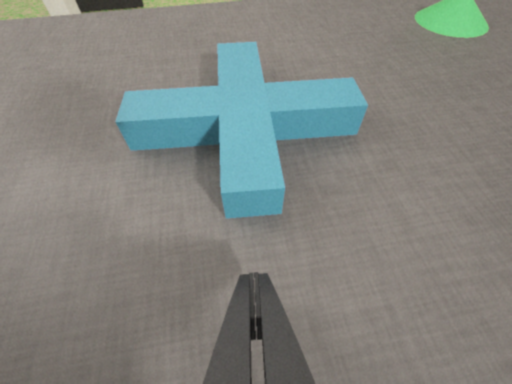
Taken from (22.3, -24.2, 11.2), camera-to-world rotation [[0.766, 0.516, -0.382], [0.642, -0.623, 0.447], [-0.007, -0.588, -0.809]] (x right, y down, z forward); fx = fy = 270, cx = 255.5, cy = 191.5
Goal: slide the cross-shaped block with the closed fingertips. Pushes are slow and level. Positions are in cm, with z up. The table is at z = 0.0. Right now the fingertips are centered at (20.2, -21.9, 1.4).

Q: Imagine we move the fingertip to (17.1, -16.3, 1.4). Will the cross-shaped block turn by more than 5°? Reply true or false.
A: true

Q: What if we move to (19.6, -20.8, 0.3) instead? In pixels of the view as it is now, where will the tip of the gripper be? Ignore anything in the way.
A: (260, 261)

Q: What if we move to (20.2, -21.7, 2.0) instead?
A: (258, 271)
